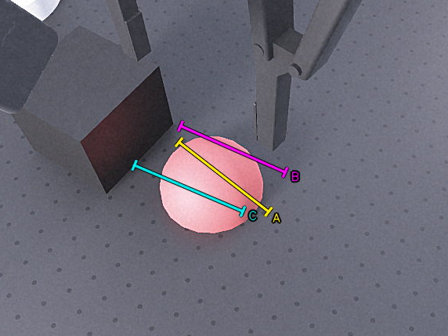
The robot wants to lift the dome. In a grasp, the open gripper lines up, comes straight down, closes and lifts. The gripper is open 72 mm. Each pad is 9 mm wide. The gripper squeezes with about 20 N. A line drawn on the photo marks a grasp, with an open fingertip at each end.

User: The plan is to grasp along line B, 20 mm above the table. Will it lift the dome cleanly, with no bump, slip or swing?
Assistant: No
